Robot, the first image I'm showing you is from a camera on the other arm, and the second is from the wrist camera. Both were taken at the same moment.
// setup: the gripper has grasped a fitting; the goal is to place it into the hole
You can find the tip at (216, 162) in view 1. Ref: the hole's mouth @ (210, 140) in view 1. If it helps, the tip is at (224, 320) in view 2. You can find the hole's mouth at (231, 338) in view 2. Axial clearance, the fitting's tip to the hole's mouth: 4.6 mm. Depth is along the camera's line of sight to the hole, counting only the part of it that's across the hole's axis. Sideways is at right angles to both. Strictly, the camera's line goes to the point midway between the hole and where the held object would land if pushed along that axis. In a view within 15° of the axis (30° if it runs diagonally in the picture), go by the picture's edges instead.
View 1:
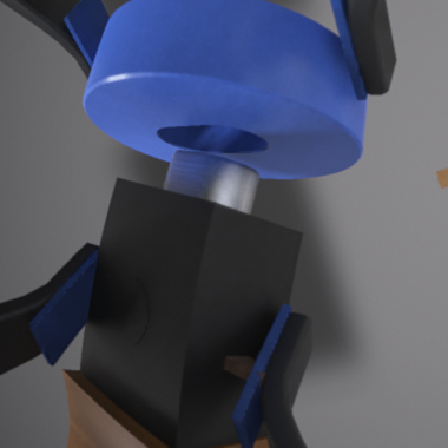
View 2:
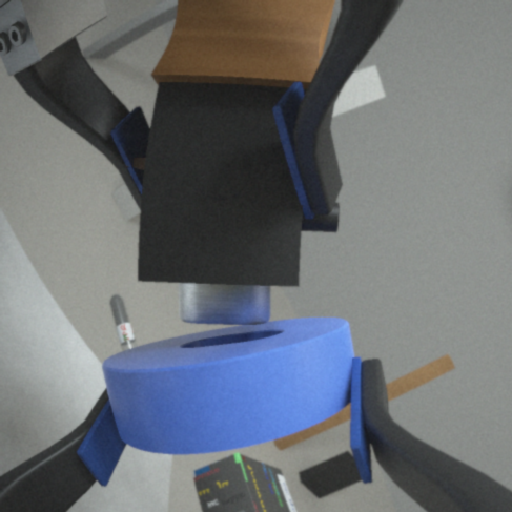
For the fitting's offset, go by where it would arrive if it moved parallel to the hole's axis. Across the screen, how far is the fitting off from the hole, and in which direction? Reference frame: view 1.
2 mm to the right
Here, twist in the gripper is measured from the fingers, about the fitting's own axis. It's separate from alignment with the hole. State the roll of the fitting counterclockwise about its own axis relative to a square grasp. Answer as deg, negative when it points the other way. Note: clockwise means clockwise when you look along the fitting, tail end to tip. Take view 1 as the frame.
+25
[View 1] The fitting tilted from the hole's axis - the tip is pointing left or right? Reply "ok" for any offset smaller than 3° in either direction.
right
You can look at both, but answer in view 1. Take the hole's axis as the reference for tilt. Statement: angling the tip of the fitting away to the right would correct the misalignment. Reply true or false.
false
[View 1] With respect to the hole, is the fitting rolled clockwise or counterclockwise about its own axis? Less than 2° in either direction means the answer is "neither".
counterclockwise
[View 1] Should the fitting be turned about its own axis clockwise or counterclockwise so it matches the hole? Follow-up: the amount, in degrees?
13° clockwise
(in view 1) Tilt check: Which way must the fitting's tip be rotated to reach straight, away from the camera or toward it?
The tip must be rotated 6° away from the camera.
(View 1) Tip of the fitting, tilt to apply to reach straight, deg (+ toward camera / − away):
-6°
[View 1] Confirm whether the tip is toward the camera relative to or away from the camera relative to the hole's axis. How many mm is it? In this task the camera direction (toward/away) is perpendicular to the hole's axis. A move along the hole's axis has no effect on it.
0 mm
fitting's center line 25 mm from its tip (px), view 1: (188, 272)
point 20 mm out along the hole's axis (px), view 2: (219, 258)
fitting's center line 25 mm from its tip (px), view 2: (226, 220)
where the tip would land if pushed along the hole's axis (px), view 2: (227, 338)
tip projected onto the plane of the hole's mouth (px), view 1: (219, 142)
